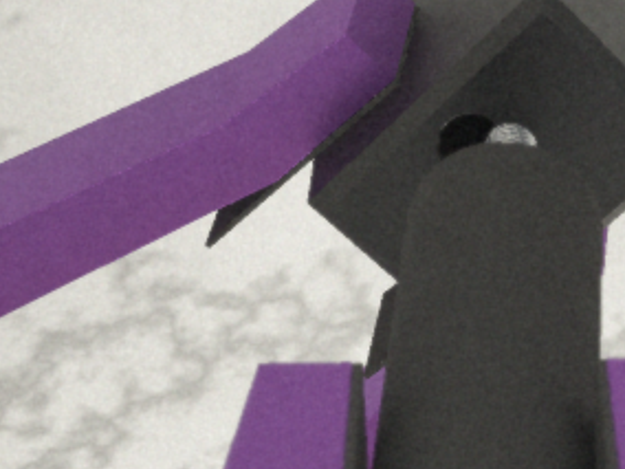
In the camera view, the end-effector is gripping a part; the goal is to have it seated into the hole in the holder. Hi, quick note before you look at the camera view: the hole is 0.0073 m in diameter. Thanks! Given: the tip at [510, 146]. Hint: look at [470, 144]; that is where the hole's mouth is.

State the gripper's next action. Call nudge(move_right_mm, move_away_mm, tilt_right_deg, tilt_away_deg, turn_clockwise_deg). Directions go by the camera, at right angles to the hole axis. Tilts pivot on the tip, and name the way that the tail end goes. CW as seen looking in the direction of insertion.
nudge(-4.7, -0.2, 3, 0, 0)
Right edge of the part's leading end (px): [536, 146]
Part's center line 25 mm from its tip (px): [502, 250]
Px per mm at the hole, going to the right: 8.7
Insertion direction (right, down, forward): [0.00, -0.60, 0.80]
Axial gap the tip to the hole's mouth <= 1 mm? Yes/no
Yes
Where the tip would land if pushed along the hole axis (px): [510, 145]
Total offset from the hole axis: 4.7 mm
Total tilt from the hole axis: 3°
